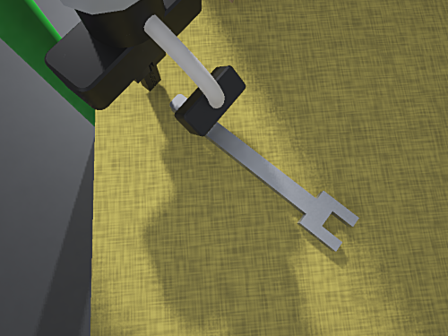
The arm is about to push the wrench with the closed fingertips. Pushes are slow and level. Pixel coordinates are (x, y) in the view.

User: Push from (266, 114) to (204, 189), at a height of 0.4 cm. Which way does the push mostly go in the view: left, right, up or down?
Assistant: down

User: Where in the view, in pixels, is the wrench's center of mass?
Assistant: (263, 170)

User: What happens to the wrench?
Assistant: It slides, and turns counterclockwise by about 35° (seen from above).
